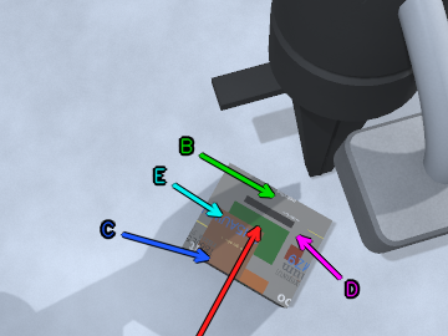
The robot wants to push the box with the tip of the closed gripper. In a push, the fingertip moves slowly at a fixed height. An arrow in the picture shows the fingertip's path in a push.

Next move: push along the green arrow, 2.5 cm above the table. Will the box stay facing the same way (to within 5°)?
No
